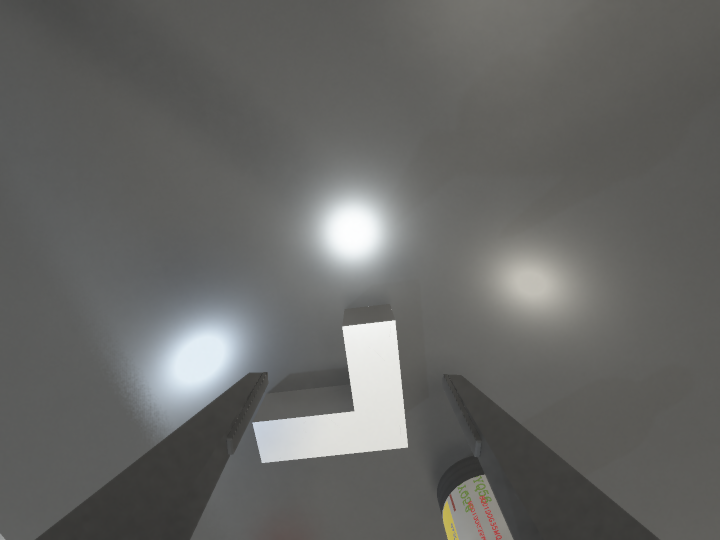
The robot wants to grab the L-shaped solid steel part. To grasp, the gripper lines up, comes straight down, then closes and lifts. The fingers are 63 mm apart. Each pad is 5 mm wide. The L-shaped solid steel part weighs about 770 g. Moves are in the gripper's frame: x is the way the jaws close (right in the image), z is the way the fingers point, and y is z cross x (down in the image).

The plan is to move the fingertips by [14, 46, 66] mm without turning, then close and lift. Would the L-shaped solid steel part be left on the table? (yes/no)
no

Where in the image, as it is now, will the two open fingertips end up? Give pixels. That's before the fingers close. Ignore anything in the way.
[326, 382] and [428, 383]

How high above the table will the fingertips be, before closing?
8 mm

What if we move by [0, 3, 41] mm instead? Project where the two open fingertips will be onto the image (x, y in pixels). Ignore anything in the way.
[292, 336] and [419, 338]

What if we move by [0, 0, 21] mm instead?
[282, 349] and [428, 351]
